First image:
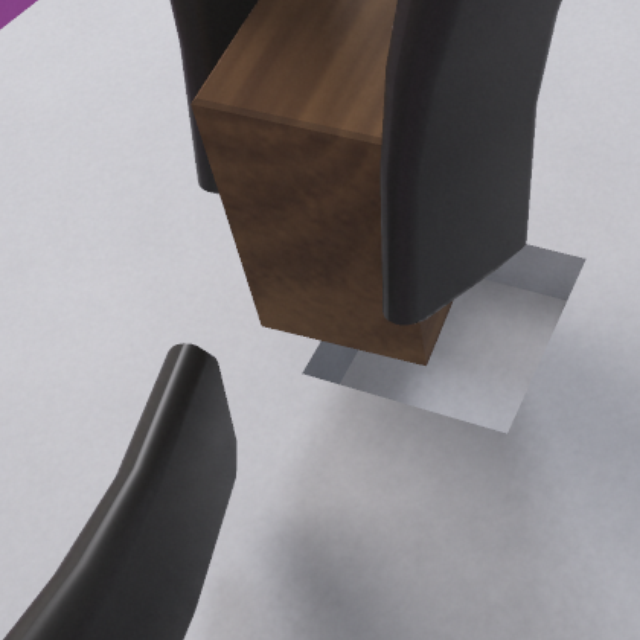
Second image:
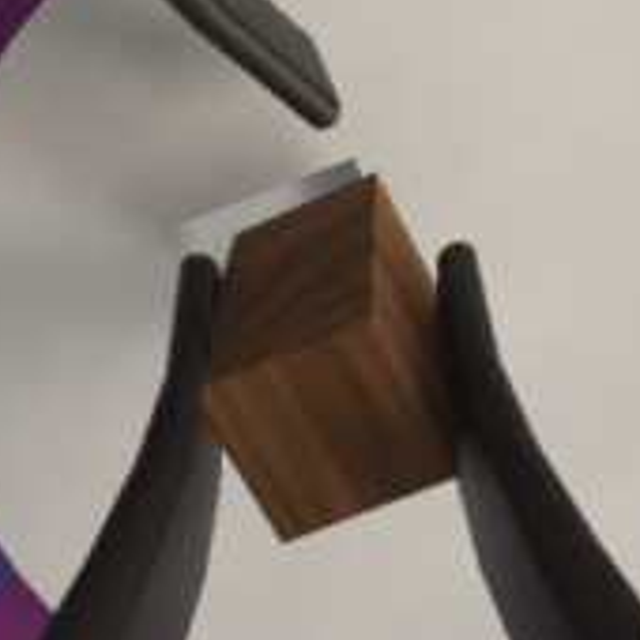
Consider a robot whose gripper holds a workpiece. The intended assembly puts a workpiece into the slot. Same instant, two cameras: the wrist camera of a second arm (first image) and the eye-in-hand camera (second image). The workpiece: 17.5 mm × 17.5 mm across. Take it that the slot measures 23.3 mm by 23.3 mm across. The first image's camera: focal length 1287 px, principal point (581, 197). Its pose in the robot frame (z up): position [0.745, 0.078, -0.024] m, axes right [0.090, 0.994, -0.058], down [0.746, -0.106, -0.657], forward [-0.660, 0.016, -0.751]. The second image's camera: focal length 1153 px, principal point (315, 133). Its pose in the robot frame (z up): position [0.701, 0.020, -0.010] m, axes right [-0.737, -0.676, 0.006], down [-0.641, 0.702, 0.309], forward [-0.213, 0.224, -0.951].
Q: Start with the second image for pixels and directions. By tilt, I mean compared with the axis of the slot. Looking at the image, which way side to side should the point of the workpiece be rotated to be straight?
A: Left
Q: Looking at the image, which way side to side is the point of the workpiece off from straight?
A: Right
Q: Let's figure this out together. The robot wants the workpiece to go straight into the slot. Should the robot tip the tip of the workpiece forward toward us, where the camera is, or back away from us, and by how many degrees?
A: Back away from us, 1.6 degrees.
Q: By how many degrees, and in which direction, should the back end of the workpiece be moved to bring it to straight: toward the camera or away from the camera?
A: 1.6°, toward the camera
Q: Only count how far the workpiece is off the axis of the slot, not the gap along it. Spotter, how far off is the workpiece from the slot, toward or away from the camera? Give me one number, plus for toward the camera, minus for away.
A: +4.6 mm
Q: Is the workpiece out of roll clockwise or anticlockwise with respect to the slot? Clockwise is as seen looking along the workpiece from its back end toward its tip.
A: Anticlockwise
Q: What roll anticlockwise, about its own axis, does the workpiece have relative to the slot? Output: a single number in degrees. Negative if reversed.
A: +4.7
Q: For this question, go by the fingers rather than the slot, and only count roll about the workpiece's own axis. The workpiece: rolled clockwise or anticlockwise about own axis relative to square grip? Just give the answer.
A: Anticlockwise
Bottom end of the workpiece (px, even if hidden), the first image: (375, 279)
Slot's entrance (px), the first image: (448, 314)
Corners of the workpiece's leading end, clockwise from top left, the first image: (331, 203), (477, 236), (424, 364), (267, 326)
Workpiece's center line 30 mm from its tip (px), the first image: (336, 73)
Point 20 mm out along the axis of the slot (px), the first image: (419, 192)
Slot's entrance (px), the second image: (299, 277)
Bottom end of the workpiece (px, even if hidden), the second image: (340, 266)
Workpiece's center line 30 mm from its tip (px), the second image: (326, 417)
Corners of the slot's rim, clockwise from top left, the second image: (170, 228), (354, 157), (425, 325), (248, 390)
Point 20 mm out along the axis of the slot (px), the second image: (298, 361)
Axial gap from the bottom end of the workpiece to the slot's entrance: 7.0 mm
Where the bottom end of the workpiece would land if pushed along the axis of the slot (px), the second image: (338, 241)
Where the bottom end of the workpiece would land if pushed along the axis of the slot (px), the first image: (387, 319)
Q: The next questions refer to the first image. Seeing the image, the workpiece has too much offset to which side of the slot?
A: The left
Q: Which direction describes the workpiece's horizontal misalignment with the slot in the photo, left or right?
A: Left
